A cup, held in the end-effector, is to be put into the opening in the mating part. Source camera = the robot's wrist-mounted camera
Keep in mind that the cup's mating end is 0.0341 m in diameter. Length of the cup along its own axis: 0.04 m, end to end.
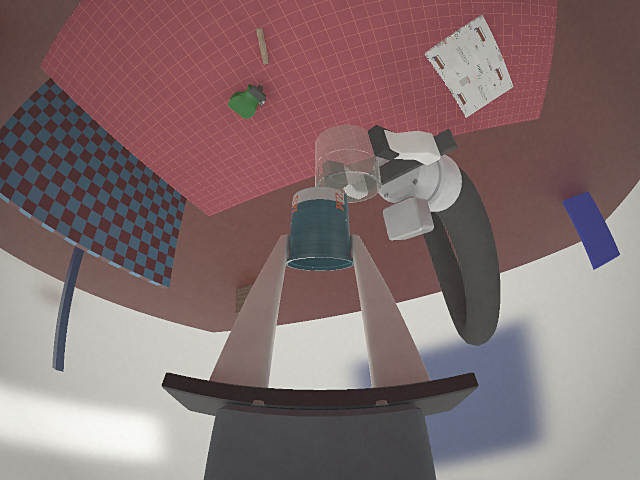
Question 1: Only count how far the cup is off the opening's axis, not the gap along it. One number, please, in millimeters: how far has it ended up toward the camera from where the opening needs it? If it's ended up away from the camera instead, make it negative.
+15.8 mm
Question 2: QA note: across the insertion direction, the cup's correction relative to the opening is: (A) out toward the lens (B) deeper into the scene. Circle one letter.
B
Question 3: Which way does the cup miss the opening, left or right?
left
